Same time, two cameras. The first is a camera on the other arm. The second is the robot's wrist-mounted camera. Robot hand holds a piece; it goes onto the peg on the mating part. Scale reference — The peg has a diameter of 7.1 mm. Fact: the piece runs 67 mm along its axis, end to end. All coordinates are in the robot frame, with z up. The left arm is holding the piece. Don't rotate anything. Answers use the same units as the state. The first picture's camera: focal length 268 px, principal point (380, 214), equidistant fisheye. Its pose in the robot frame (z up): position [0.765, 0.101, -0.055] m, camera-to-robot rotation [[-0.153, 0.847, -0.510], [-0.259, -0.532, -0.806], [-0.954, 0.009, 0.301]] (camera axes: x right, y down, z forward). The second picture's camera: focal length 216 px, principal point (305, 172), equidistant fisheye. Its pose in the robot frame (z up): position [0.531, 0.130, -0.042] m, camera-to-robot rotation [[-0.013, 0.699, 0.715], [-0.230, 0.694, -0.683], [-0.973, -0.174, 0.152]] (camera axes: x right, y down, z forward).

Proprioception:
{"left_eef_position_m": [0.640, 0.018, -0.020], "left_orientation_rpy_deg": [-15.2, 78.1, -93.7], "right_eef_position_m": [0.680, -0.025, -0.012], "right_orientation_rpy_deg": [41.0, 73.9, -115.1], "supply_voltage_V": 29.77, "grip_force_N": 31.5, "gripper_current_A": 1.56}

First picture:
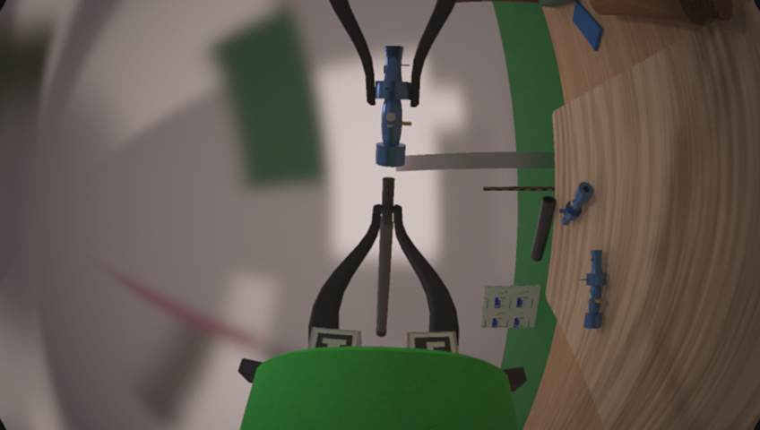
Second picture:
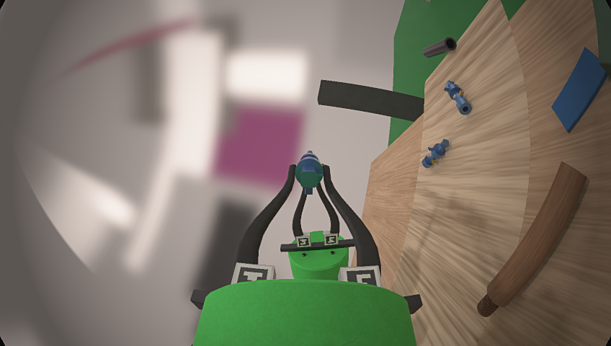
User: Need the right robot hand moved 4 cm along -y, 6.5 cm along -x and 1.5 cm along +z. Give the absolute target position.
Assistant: [0.615, -0.065, 0.003]
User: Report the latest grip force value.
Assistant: 31.5 N
